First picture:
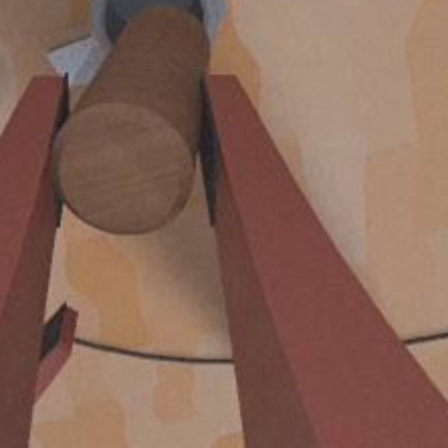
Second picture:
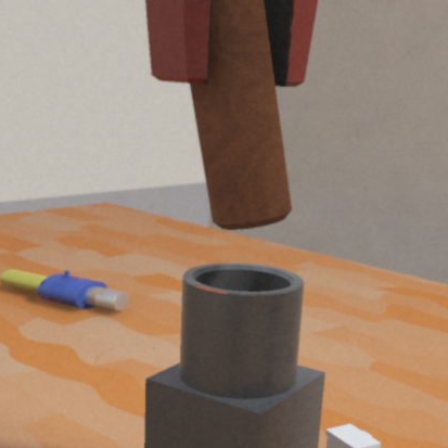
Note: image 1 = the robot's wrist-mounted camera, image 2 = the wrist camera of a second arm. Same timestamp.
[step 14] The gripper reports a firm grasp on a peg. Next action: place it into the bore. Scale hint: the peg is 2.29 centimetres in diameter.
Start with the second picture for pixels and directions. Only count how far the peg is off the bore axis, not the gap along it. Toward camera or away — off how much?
2 mm away from the camera.

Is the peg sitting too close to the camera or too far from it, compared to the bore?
Too far

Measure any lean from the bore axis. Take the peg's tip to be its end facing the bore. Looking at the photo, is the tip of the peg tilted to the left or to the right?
To the right.

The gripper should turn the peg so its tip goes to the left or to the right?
So the tip goes to the left.

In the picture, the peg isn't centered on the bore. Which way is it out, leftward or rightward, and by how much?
Rightward, 2 mm
